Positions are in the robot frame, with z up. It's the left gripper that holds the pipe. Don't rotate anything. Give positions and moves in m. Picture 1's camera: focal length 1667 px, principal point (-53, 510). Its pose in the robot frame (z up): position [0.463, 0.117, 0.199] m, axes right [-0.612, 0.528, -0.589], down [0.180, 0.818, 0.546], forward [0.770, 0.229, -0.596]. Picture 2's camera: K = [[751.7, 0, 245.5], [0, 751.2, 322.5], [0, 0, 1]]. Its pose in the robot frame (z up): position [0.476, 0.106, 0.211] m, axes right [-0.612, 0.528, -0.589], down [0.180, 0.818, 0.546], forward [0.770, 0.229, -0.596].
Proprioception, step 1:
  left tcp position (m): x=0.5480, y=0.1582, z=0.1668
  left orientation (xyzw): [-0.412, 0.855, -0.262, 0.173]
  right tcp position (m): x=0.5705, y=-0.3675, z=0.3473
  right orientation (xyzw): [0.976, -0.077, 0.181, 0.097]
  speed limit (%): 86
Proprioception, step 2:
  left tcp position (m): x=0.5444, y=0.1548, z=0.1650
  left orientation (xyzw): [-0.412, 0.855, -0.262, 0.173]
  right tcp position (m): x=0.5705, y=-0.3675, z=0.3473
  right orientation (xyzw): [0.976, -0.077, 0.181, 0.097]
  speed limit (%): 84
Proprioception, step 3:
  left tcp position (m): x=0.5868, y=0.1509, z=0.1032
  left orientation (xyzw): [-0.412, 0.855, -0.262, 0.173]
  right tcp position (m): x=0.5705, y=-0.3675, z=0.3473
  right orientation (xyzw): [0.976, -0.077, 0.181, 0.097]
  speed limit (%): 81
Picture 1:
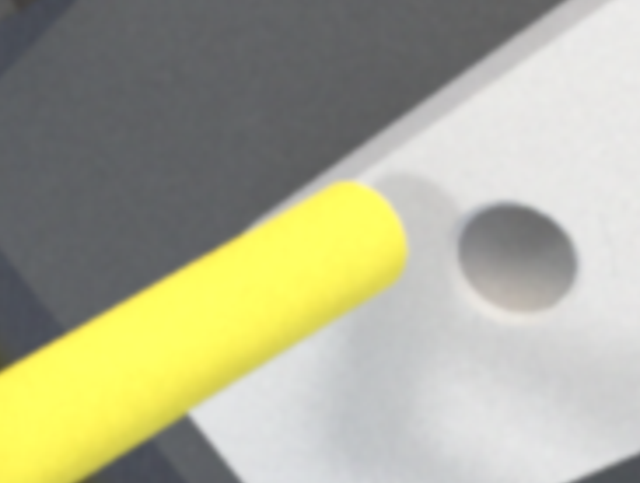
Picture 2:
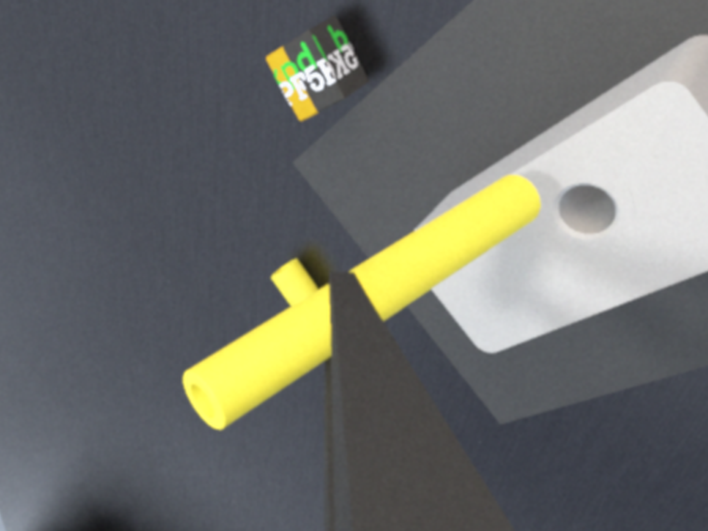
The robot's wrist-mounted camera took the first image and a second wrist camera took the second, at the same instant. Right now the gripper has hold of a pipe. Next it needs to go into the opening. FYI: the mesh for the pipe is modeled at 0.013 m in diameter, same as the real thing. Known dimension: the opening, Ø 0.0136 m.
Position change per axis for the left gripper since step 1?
x=0.0388, y=-0.0073, z=-0.0636
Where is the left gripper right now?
x=0.5868, y=0.1509, z=0.1032
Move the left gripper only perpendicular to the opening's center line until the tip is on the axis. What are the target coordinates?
x=0.5778, y=0.1627, z=0.1032
